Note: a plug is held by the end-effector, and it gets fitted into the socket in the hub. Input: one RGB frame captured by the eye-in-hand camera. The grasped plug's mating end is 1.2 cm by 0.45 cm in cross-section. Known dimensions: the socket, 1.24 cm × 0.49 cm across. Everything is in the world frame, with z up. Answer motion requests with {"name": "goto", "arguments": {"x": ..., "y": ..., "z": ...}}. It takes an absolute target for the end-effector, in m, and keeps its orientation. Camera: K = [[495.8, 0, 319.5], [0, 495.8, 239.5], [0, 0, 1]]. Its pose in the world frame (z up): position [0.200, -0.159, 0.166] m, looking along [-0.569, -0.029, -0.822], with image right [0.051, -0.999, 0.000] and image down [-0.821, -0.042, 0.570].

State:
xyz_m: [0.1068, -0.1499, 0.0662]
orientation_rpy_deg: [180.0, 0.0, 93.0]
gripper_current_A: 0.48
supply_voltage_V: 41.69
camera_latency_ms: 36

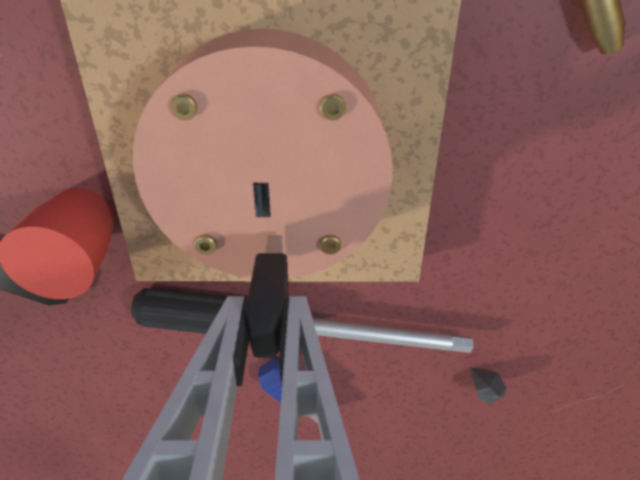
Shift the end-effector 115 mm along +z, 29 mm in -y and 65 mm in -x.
{"name": "goto", "arguments": {"x": 0.0418, "y": -0.1789, "z": 0.1812}}
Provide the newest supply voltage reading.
41.69 V
